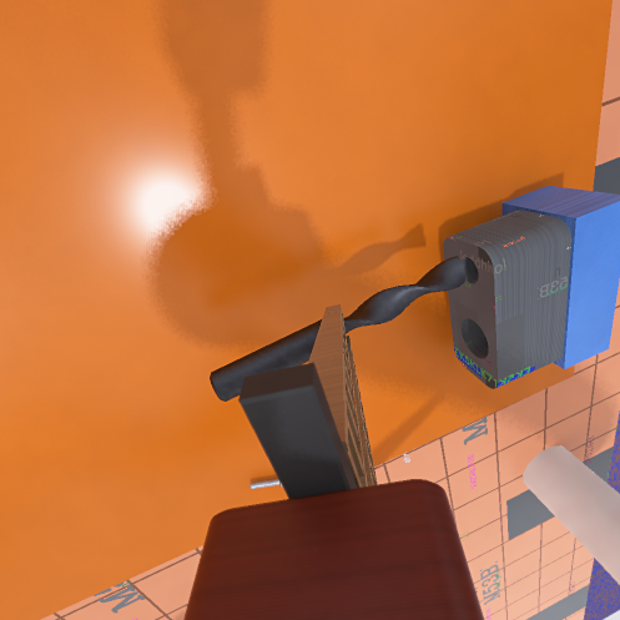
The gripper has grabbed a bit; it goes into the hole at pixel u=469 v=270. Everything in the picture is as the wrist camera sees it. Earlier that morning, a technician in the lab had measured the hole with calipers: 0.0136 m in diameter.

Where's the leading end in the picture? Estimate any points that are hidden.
[460, 269]
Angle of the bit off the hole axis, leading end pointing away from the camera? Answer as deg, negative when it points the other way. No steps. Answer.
0
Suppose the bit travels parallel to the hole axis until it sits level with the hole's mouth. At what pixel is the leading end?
[489, 258]
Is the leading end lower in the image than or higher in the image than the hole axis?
Higher
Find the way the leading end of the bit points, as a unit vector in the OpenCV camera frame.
[0.89, -0.43, 0.13]
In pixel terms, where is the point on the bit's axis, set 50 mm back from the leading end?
[356, 319]
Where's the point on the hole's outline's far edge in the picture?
[462, 273]
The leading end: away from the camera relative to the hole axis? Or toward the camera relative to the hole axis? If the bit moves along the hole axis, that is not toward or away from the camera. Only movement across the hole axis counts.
Toward
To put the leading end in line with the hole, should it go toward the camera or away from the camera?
Away
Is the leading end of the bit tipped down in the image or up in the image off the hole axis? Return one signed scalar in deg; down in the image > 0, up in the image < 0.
-4
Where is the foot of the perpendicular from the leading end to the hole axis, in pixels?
[443, 280]
